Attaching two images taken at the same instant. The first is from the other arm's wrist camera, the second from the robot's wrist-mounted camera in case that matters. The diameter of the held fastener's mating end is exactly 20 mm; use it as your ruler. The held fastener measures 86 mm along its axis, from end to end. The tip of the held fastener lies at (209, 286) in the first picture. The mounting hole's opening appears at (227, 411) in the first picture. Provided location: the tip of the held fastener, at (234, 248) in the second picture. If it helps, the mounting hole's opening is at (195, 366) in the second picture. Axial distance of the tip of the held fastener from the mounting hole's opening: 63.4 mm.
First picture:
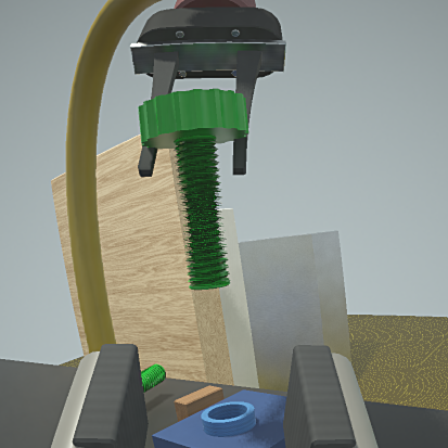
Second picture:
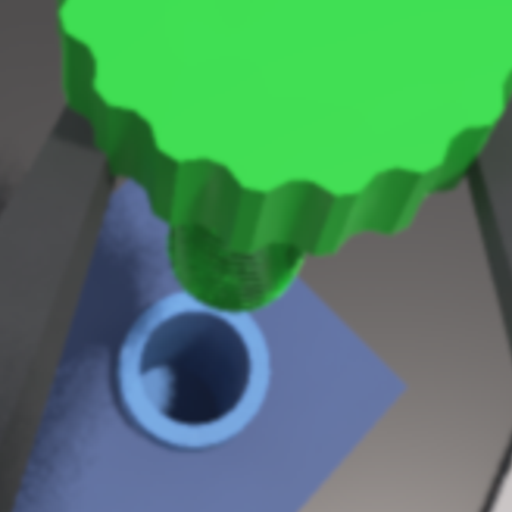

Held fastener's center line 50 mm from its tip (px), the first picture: (198, 178)
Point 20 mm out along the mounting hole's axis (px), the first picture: (221, 373)
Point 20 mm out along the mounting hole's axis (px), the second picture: (208, 341)
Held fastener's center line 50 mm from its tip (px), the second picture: (268, 109)
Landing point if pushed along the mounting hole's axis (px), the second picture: (187, 346)
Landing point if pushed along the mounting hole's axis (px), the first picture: (230, 413)
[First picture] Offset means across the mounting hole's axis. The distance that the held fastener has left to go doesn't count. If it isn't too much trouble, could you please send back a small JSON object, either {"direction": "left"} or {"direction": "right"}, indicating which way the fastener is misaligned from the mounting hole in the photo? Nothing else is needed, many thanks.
{"direction": "right"}
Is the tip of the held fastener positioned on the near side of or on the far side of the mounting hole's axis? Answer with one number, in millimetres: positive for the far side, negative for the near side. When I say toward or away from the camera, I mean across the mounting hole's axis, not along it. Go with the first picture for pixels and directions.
-3.6
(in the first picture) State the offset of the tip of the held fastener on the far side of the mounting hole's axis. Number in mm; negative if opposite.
-3.6
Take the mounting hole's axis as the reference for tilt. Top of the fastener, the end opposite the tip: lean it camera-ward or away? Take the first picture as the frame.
Away
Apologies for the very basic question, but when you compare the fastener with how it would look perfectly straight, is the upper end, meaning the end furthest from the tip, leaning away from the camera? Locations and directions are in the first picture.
No
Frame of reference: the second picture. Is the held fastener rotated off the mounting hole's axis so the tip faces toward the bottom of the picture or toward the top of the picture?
Down
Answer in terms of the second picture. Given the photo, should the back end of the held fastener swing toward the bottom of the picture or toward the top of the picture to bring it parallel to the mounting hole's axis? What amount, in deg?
Down, 3°
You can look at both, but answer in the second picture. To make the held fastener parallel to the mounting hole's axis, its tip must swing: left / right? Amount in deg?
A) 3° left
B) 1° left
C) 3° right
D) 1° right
A
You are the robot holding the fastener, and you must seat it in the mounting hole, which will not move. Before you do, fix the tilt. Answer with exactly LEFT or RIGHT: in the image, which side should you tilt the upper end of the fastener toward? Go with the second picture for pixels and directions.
RIGHT
